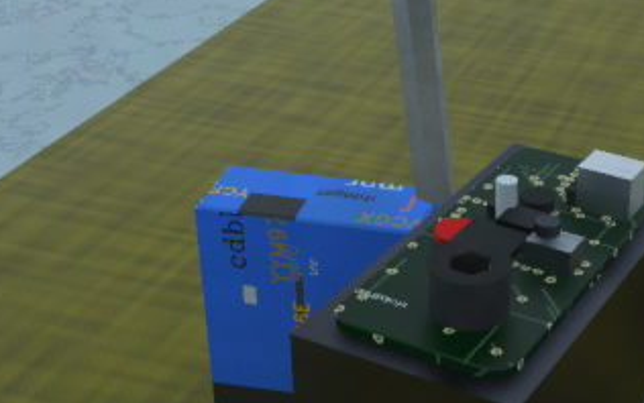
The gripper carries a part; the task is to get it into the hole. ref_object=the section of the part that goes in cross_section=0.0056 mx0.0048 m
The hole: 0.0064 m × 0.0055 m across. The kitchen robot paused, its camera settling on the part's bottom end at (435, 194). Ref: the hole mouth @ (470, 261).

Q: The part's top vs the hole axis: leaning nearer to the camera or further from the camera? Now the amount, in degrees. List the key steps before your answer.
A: If it were straight, the part would be seen about 62° from end-on
It's seen about 55° from end-on
Its top leans 62 - 55 = 7° nearer to the camera, so its leading end points further from the camera
=> nearer, 7°

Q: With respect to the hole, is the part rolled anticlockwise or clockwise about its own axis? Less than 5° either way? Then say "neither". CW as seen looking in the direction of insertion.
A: clockwise

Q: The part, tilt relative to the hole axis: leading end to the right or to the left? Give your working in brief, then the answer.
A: Leading end at (435, 194)
20 mm back along its center line: (420, 66)
If it were straight, that would be at (436, 58)
The difference has a component of 15.3 px to the left
At about 7.84 px/mm, that's 15.3 / 7.84 = 2.0 mm
Its top leans asin(2.0 / 20) = 6° that way, so its leading end points to the right
=> right

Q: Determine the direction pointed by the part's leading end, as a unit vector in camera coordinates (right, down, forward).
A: [0.03, 0.80, 0.60]

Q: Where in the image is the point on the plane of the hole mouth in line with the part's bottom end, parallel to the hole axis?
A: (435, 260)
